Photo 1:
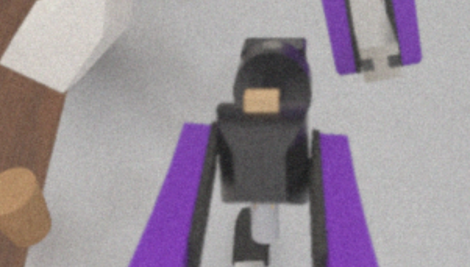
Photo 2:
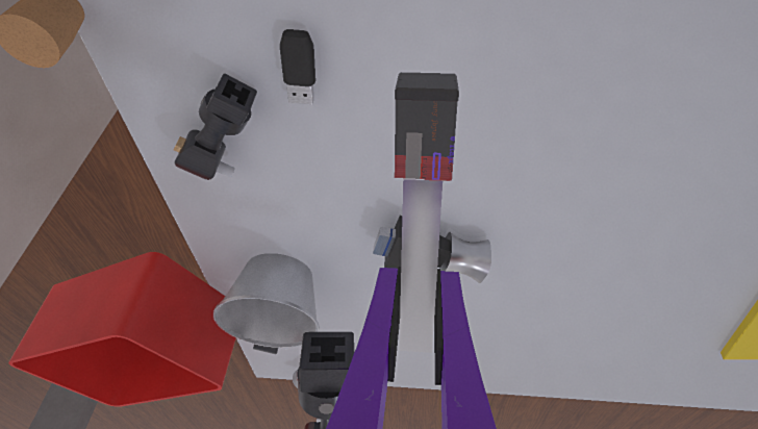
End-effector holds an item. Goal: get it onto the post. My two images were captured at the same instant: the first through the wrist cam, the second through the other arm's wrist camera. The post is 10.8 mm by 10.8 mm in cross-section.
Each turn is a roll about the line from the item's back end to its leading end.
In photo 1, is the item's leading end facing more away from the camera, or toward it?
Away

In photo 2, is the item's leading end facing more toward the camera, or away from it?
Toward
